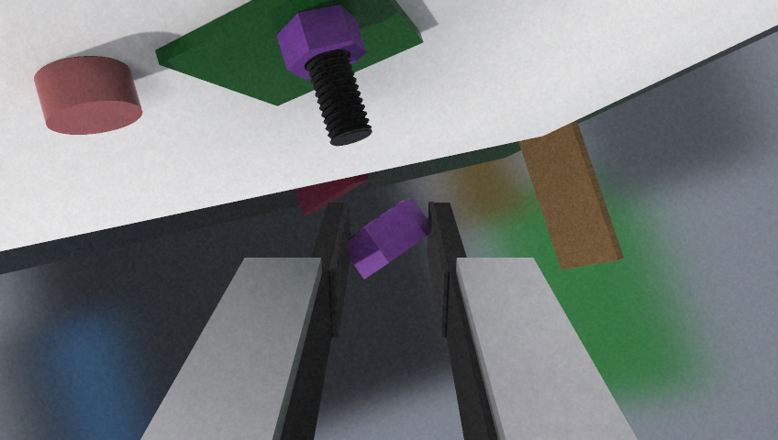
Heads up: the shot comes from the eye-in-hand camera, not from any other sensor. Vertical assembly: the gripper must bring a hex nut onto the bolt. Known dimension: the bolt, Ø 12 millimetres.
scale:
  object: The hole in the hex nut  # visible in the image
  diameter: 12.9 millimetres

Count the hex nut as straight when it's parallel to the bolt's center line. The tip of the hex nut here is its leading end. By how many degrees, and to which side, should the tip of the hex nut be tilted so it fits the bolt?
17.6° to the right
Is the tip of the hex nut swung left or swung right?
It's swung left.
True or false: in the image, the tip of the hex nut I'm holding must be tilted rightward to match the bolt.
True
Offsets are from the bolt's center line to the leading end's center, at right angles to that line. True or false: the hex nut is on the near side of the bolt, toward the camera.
True
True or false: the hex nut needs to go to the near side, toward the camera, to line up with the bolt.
False
